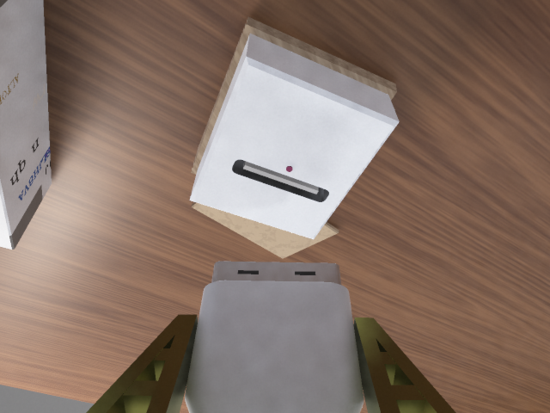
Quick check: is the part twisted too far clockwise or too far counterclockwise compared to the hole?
counterclockwise
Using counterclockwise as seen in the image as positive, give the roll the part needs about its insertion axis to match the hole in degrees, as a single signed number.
-23
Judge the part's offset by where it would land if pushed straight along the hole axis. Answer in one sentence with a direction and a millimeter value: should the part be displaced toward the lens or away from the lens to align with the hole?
It should be displaced 1.3 mm toward the lens.
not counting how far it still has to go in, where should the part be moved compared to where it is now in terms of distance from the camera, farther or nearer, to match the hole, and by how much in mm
nearer, 1.3 mm
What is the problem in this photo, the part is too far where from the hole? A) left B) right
A
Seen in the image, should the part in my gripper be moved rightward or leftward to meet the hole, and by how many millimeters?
Rightward, 1.1 mm
